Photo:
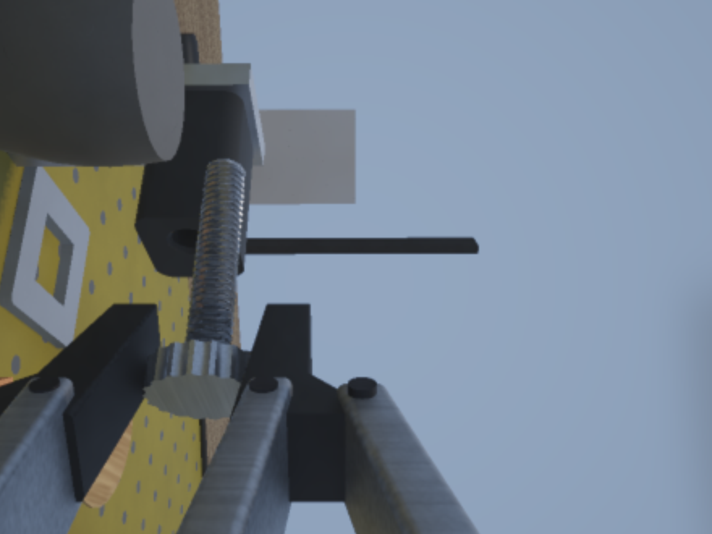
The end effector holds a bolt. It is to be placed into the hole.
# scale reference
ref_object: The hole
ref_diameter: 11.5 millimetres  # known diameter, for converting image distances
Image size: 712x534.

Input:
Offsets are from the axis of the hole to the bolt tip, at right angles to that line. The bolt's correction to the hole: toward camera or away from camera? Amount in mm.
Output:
Away from camera, 39 mm.

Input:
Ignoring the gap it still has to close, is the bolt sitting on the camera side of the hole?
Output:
Yes

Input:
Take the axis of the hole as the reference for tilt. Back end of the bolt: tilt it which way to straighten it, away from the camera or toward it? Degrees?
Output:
Away from the camera, 4°

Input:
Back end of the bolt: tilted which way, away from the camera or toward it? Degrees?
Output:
Toward the camera, 4°

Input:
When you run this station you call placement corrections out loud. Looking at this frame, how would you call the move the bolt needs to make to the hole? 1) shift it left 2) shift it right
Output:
1

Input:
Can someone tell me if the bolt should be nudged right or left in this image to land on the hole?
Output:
It should be nudged left.

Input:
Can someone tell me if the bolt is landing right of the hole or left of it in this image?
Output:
It's landing right of it.
